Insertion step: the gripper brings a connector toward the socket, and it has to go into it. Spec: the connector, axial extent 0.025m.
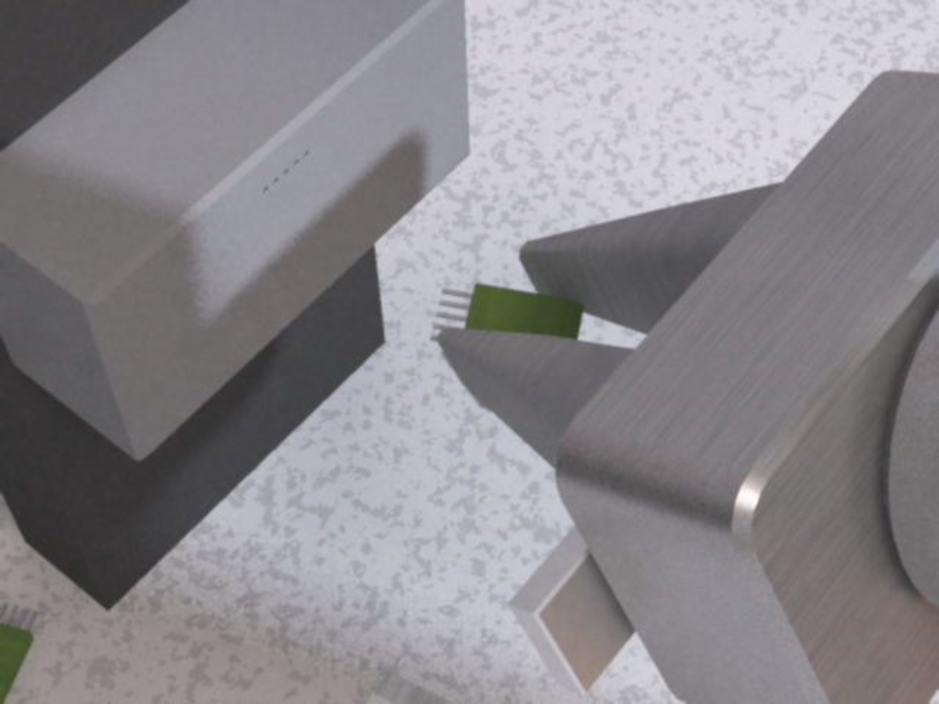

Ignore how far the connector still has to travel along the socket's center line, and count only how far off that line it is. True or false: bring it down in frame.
False
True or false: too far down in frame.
True
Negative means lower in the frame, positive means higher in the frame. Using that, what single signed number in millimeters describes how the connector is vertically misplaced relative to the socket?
-5.8 mm
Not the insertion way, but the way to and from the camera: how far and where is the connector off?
25.4 mm too far from the camera
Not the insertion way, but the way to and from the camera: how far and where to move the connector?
25.4 mm closer to the camera
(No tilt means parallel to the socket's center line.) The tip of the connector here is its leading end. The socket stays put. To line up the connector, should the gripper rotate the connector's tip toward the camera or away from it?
Rotate the tip 16.1° away from the camera.
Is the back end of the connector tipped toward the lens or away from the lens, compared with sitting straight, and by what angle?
Away from the lens, 16.1°
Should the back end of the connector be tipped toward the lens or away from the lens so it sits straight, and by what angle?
Toward the lens, 16.1°
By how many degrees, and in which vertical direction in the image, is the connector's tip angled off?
24.1° down
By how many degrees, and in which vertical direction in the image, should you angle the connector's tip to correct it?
24.1° up
